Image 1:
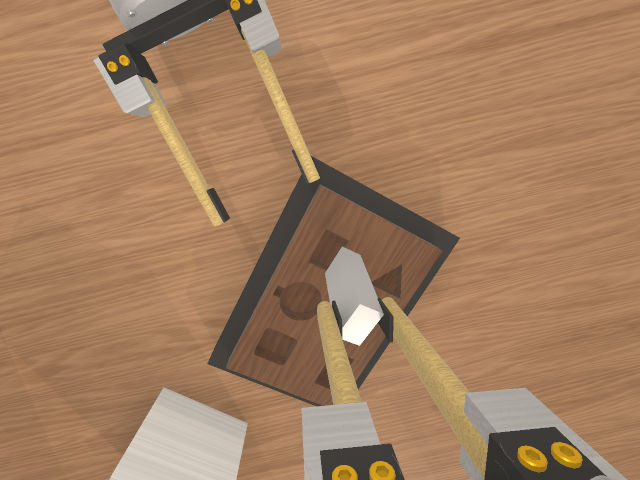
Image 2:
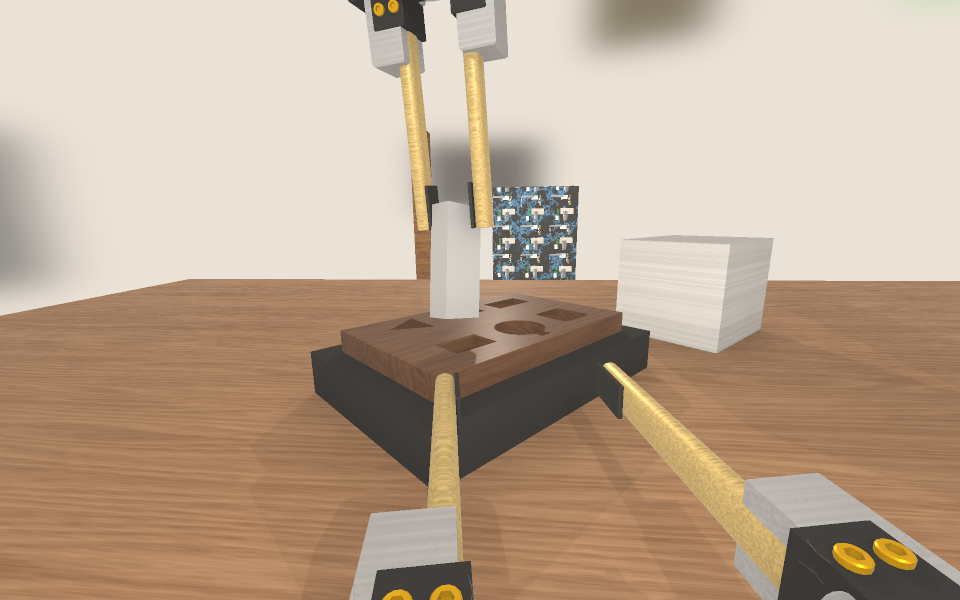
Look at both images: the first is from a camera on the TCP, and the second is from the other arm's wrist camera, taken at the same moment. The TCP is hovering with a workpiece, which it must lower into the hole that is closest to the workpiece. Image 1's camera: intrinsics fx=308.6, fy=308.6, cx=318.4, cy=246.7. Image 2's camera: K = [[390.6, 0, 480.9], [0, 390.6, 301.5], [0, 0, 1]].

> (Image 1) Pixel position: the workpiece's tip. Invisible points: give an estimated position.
(342, 264)

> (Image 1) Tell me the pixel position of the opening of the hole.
(328, 252)

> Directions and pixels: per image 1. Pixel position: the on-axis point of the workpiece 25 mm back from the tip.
(348, 284)

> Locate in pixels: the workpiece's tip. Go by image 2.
(454, 317)

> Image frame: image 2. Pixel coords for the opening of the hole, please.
(466, 343)

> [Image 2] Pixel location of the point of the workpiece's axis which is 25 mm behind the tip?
(455, 274)

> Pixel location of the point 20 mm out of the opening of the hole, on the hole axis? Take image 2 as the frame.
(465, 309)

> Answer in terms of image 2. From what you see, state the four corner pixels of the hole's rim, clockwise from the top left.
(436, 345), (473, 334), (494, 341), (457, 353)

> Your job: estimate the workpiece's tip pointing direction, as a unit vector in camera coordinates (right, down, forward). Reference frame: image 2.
[-0.02, 1.00, 0.04]

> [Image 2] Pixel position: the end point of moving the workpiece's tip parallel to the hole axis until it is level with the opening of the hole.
(455, 339)

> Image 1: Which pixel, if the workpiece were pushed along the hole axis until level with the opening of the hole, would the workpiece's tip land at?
(340, 258)

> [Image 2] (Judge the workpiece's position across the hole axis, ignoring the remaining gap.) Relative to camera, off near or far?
Far

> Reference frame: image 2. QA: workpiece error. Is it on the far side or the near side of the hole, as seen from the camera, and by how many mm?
Far side, 8.0 mm

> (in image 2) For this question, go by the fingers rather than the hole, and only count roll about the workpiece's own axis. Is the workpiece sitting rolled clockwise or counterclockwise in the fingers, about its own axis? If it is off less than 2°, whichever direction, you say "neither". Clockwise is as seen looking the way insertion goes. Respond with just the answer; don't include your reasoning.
Clockwise

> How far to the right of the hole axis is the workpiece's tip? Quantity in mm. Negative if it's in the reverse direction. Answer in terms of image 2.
-6.2

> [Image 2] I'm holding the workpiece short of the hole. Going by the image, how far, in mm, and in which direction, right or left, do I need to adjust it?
6.2 mm, right

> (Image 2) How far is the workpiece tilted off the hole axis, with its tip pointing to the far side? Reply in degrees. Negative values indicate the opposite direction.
-10

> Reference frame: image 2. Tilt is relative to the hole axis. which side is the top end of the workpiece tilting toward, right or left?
right

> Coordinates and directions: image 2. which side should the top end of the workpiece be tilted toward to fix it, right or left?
left

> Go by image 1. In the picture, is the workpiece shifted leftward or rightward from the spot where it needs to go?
It's shifted rightward.
